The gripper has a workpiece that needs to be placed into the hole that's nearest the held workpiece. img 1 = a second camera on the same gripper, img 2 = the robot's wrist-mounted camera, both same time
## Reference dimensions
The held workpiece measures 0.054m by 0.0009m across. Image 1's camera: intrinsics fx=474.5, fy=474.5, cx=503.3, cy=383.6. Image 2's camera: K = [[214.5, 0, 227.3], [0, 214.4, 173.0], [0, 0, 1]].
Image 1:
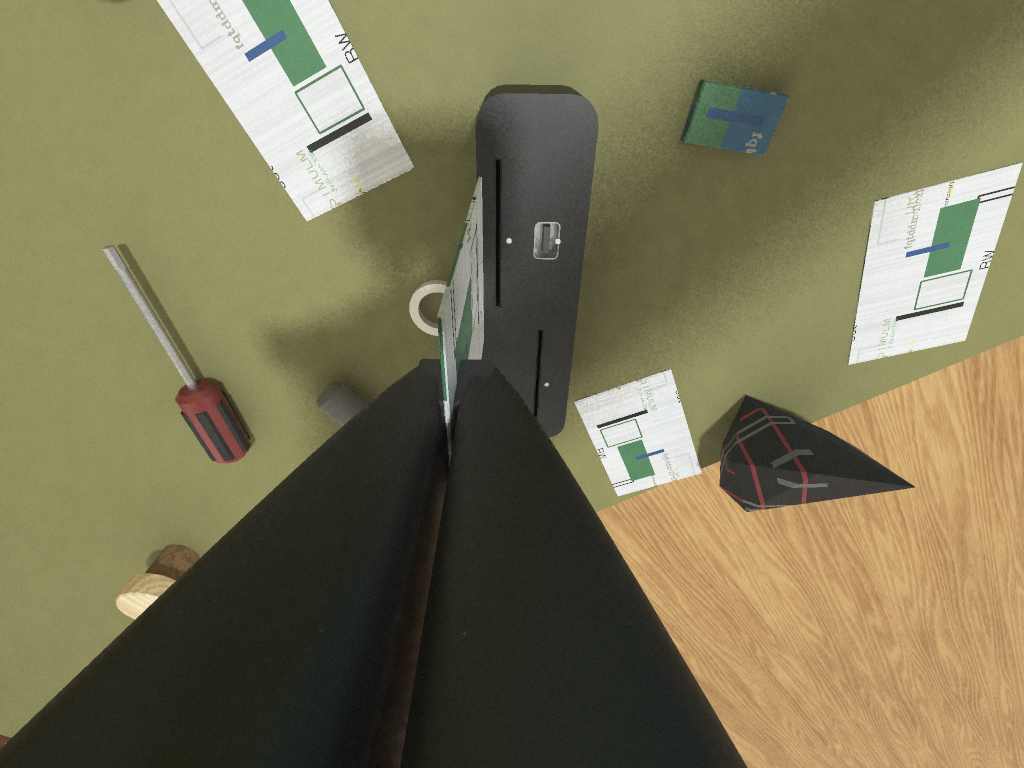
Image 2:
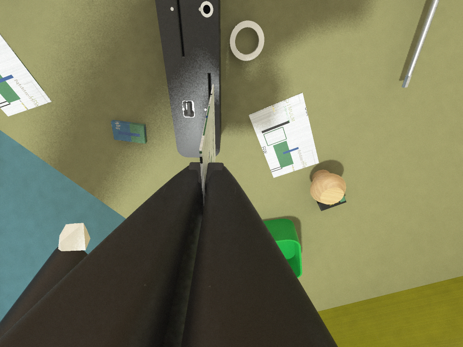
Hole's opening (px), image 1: [497, 240]
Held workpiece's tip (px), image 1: [481, 265]
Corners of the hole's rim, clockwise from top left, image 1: [496, 163], [500, 163], [499, 304], [496, 304]
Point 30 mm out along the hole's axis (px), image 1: [495, 272]
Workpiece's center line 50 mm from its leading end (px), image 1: [468, 346]
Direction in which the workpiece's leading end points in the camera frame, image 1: [0.03, -0.59, 0.81]
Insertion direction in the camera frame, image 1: [0.01, -0.59, 0.81]
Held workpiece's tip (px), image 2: [214, 123]
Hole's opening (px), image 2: [210, 109]
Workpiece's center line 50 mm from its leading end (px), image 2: [210, 160]
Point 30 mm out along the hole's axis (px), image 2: [207, 124]
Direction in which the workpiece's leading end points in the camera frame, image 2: [-0.01, -0.59, 0.81]
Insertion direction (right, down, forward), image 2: [0.01, -0.59, 0.81]
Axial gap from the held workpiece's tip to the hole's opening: 26.3 mm
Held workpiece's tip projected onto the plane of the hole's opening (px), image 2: [216, 110]
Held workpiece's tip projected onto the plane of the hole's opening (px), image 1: [485, 237]
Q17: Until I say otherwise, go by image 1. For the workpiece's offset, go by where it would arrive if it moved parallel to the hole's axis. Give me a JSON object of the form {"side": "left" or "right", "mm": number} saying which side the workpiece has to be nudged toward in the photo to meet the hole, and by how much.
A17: {"side": "right", "mm": 4.7}
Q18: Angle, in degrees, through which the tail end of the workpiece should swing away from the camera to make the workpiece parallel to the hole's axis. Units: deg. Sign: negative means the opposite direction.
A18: 0
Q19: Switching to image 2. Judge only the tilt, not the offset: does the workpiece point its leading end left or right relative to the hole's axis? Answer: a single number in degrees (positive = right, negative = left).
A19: -1
